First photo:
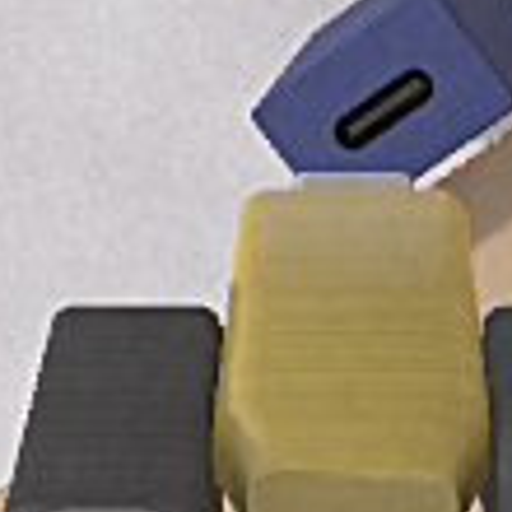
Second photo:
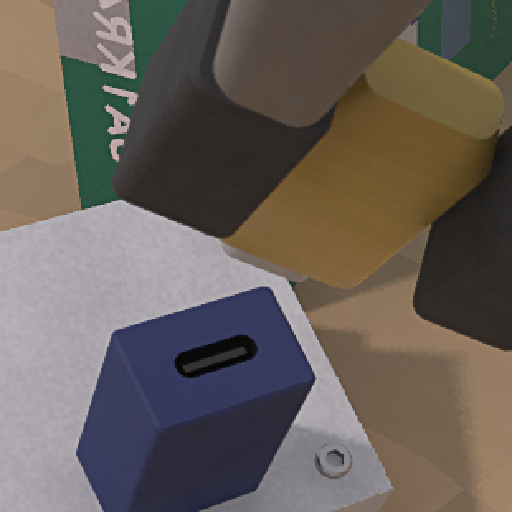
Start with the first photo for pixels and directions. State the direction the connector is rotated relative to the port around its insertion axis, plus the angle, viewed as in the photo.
clockwise, 38°

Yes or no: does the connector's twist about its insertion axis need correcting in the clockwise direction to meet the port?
No

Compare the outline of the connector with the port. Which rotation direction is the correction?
Counterclockwise

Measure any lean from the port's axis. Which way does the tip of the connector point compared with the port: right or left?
Left

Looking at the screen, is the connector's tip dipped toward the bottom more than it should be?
No
